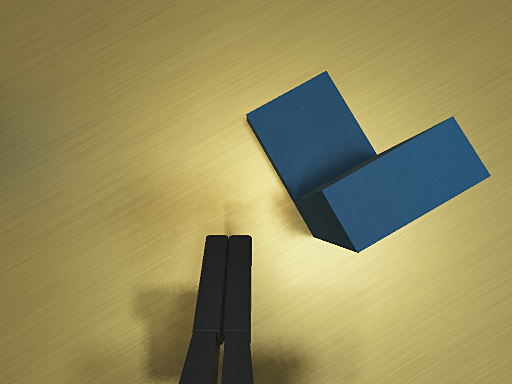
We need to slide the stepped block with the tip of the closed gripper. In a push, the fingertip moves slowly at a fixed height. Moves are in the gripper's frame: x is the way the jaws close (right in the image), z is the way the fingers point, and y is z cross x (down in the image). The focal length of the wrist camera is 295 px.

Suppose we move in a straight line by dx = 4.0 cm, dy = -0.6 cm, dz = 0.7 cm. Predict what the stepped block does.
It slides, and turns counterclockwise by about 10° (seen from above).

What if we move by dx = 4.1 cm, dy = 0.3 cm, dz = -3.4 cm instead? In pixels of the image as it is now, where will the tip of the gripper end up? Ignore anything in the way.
[350, 335]
